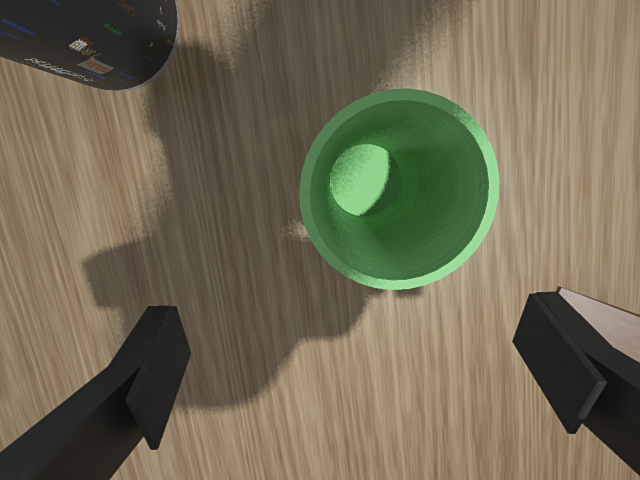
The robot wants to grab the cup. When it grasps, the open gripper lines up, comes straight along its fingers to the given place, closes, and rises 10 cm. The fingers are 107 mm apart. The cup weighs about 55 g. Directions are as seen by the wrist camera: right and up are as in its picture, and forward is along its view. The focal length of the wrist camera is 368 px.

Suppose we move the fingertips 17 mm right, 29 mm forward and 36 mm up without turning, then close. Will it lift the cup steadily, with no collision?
Yes

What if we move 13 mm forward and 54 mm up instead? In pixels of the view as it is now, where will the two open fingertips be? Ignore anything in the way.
[198, 169] and [499, 159]

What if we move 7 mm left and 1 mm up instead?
[162, 327] and [497, 315]

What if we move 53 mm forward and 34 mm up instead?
[226, 228] and [457, 220]

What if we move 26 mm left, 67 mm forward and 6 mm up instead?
[181, 284] and [394, 277]

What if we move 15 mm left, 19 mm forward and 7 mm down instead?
[163, 337] and [452, 326]

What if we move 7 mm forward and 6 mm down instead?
[192, 341] and [509, 330]

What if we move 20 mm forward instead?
[204, 316] and [490, 306]
